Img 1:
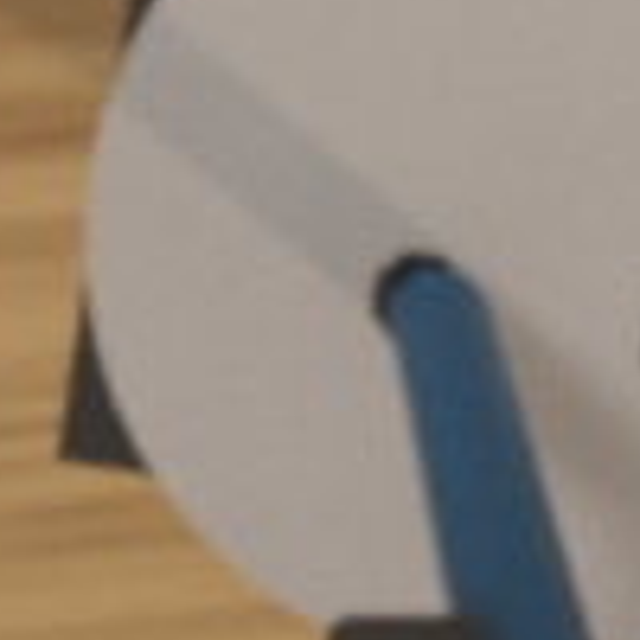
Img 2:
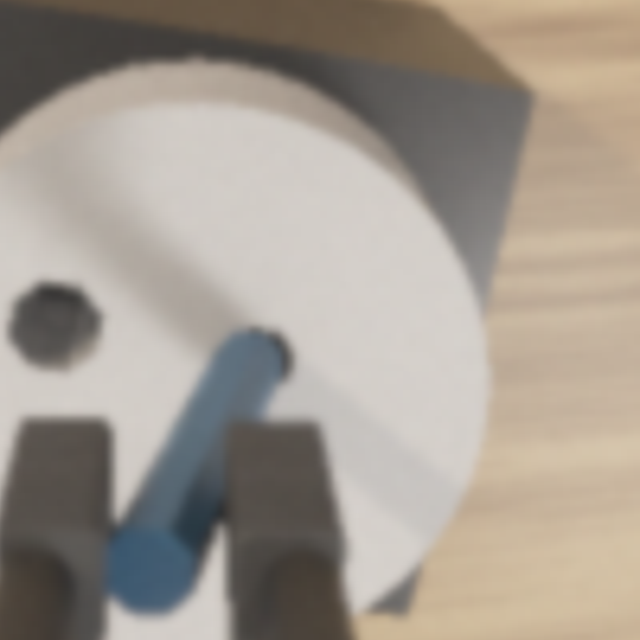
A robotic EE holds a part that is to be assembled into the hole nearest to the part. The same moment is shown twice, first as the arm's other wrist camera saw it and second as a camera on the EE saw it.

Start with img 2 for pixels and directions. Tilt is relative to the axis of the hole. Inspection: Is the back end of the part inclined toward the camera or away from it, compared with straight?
The back end is inclined 5.7° toward the camera.

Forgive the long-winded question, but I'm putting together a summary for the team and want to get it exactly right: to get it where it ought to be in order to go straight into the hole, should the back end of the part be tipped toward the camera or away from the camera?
Away

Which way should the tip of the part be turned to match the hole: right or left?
Left

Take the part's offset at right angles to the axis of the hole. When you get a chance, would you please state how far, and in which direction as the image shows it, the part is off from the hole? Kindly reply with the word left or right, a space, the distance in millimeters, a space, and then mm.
left 2 mm

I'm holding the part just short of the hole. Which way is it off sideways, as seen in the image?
Left.
